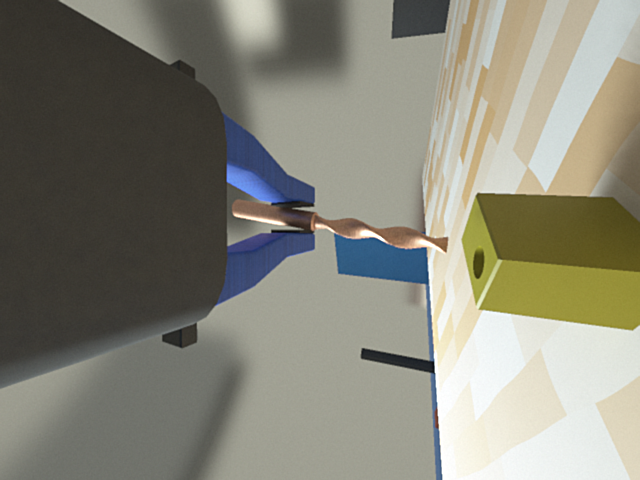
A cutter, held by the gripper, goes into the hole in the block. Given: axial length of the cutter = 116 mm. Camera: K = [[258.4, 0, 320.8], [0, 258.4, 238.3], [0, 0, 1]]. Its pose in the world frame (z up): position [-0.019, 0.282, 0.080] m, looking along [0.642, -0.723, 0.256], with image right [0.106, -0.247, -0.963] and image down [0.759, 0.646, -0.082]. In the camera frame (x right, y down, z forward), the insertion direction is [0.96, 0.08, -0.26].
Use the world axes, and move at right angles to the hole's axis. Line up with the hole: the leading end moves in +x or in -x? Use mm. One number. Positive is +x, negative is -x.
-2.1
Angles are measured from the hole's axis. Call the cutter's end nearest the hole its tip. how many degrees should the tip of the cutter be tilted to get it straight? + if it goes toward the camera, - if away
-5°
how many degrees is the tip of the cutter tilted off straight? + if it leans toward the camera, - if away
+5°
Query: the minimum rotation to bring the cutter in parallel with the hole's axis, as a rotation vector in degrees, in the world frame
[-8, 1, 0]
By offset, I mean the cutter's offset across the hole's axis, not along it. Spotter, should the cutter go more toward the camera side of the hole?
Yes
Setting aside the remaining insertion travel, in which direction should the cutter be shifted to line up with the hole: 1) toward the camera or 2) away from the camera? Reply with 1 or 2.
1
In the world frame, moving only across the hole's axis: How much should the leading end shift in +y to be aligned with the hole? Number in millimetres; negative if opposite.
11.4
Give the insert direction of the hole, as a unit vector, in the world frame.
[0.00, 0.00, -1.00]
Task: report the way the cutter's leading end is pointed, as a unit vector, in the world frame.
[0.02, 0.13, -0.99]
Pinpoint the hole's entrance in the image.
(478, 262)
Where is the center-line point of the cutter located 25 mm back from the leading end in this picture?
(390, 235)
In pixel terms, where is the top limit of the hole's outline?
(479, 245)
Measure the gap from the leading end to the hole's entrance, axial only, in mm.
10.1
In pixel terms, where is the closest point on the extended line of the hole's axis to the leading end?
(450, 259)
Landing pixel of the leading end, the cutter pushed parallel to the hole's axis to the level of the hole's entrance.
(472, 247)
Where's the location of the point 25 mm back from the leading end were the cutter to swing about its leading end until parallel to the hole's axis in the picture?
(389, 240)
